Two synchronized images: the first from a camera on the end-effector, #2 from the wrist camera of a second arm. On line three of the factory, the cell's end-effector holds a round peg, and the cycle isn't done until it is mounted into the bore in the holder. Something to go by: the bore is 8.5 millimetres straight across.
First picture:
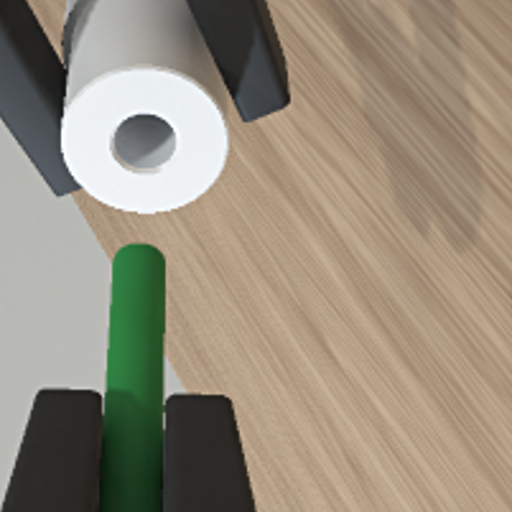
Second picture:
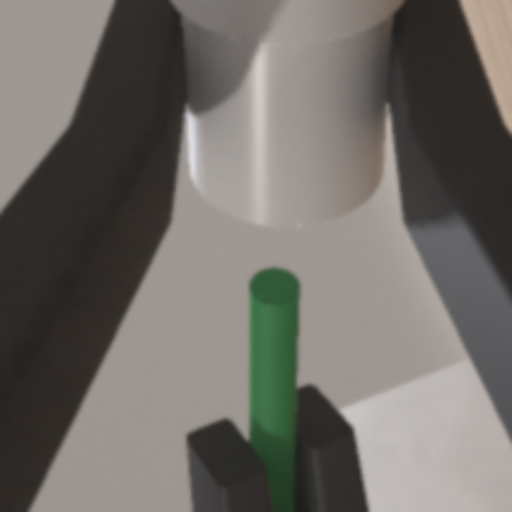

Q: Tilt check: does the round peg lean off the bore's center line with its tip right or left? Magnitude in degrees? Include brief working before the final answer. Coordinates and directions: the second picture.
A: Tip at [274, 284]
30 mm back along its center line: [272, 434]
If it were straight, that would be at [275, 440]
The difference has a component of 3.6 px left
At about 7.06 px/mm, that's 3.6 / 7.06 = 0.5 mm
Its rear end leans asin(0.5 / 30) = 1° that way, so its tip points right
So: right, 1°

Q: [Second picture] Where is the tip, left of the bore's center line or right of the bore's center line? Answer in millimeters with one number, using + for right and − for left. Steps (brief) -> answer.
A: Tip at [274, 284], bore at [287, 164]
Gap along the axis ≈ 21.7 mm
Pushed straight in, it lands at [273, 149]
Its miss has a component of 13.8 px left
Scale that way ≈ 8.47 px/mm
Offset = 13.8 / 8.47 = 1.6 mm
So: -1.6

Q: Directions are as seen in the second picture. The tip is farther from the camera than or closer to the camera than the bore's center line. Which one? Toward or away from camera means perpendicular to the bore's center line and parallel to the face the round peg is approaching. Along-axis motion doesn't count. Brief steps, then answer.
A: The second picture: tip at [274, 284], bore at [287, 164]
The first picture: tip at [139, 262], bore at [145, 143]
Let g be the gap along the axis, d the offset away from the second picture's camera, and s the offset to the right in the second picture
s ≈ -1.6 mm
In the second picture it looks 15.2 mm out along the axis: 0.78 g - 0.62 d = 15.2
In the first picture it looks 14.3 mm out along the axis: 0.53 g + 0.75 d - 0.38 s = 14.3
Solving: g = 21.8 mm, d = 2.9 mm
So: farther

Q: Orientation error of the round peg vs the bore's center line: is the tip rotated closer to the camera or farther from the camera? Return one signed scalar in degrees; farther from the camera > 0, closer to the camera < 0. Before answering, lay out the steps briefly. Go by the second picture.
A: Tip at [274, 284]
30 mm back along its center line: [272, 434]
If it were straight, that would be at [275, 440]
The difference has a component of 5.6 px farther from the camera
At about 5.77 px/mm, that's 5.6 / 5.77 = 1.0 mm
Its rear end leans asin(1.0 / 30) = 2° that way, so its tip points closer to the camera
So: -2
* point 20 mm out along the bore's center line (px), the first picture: [142, 232]
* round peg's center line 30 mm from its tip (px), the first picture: [132, 438]
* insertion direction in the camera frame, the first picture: [0.01, -0.73, 0.69]
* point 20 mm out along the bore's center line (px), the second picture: [287, 289]
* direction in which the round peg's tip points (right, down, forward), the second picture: [0.02, -0.83, -0.55]
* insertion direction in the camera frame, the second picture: [0.00, -0.85, -0.53]
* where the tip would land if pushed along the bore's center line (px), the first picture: [143, 164]

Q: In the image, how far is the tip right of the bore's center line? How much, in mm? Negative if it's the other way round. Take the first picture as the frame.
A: -0.2
